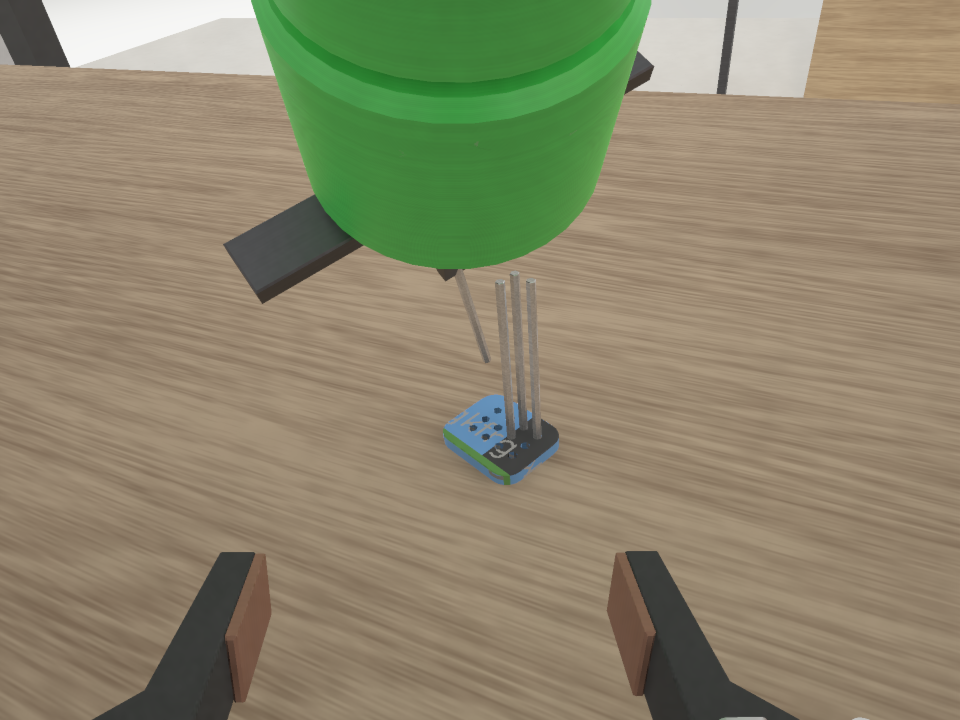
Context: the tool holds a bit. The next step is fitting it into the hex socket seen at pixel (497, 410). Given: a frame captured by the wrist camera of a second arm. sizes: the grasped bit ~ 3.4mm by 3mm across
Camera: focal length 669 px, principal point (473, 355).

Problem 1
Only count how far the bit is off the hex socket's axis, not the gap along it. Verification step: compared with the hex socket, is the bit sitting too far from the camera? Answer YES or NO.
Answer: YES
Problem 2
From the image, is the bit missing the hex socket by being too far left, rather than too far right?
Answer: Yes
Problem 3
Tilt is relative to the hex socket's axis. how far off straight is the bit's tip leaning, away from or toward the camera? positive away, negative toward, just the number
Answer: +8°
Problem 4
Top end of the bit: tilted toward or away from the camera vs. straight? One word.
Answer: toward
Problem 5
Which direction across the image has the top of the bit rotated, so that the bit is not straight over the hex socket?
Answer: Left
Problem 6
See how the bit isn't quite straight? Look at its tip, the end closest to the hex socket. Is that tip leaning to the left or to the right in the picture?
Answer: Right
